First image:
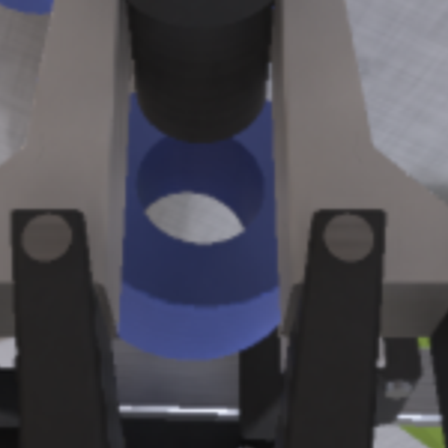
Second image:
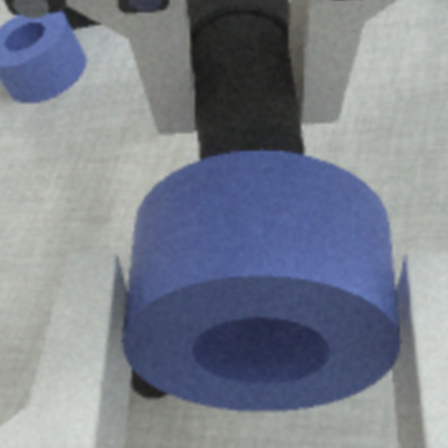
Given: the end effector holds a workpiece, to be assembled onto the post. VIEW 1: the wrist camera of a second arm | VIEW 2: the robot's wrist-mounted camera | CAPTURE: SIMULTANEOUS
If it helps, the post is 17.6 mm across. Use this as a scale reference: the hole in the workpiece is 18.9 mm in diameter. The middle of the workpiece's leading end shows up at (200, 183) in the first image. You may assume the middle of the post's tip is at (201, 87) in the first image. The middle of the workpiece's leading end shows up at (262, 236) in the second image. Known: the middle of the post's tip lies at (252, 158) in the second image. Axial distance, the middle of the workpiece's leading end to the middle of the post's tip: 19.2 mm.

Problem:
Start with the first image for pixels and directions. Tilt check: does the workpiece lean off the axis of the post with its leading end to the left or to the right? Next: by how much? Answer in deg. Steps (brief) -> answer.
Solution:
Leading end at (200, 183)
20 mm back along its center line: (189, 244)
If it were straight, that would be at (201, 244)
The difference has a component of 12.1 px to the left
At about 6.18 px/mm, that's 12.1 / 6.18 = 2.0 mm
Its back end leans asin(2.0 / 20) = 6° that way, so its leading end points to the right
=> Right, 6 degrees
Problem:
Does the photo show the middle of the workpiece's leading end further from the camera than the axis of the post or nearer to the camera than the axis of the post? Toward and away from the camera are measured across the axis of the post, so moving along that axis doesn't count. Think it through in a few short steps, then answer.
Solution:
The first image: leading end at (200, 183), post at (201, 87)
The second image: leading end at (262, 236), post at (252, 158)
Let g be the gap along the axis, d the offset away from the first image's camera, and s the offset to the right in the first image
s ≈ -0.2 mm
In the first image it looks 14.1 mm out along the axis: 0.57 g - 0.82 d = 14.1
In the second image it looks 11.6 mm out along the axis: 0.74 g + 0.67 d + 0.05 s = 11.6
Solving: g = 19.2 mm, d = -3.9 mm
=> Nearer
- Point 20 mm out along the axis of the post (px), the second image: (263, 255)
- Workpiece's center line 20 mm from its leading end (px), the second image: (261, 352)
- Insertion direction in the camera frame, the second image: [-0.09, -0.85, 0.52]
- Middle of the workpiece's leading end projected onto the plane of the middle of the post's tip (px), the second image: (251, 142)
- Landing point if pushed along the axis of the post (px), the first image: (199, 111)
